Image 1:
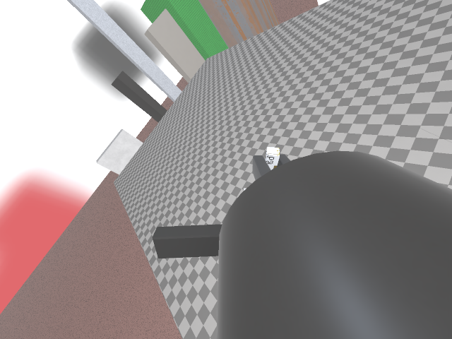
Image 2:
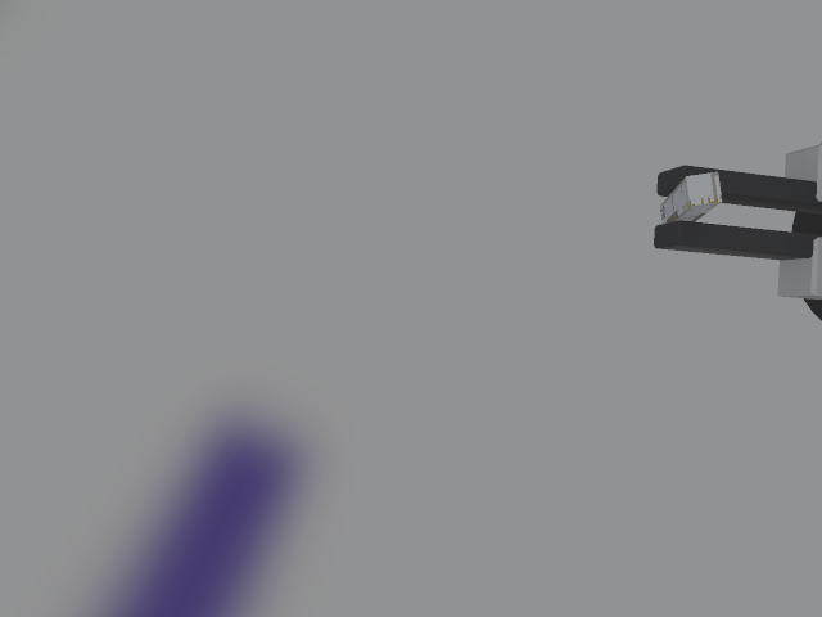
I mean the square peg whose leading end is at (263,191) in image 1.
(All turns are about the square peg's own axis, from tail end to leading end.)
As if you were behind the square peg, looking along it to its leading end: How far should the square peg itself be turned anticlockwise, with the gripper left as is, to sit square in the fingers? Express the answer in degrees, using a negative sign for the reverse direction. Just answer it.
10
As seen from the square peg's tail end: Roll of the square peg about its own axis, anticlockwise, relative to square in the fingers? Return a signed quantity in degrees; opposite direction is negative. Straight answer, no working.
-10
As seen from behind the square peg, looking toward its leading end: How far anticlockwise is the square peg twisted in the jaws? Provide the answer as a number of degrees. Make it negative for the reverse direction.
-10
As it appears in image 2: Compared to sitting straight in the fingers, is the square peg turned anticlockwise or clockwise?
anticlockwise
